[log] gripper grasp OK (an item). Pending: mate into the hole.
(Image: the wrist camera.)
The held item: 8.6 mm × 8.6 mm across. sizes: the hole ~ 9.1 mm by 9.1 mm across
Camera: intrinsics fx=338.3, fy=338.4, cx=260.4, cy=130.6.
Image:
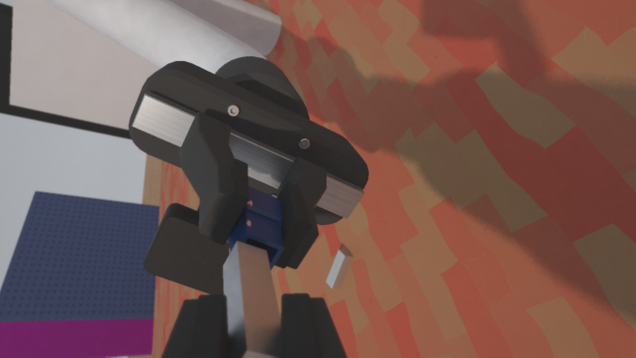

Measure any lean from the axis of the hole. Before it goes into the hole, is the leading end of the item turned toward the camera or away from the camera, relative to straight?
toward
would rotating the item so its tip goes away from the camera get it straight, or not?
yes
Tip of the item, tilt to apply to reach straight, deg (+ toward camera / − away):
-2°
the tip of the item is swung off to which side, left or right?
left
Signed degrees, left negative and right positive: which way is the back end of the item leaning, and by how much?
+4°
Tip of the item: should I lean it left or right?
Right.
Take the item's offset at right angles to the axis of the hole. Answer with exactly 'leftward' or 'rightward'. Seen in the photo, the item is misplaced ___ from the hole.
leftward
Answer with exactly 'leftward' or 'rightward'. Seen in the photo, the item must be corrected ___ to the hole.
rightward
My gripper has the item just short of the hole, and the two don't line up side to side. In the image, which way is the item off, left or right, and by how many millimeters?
Left, 3.0 mm
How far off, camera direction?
1.3 mm too close to the camera.
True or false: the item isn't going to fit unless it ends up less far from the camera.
False
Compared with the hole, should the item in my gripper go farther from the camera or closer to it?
It should go farther from the camera.
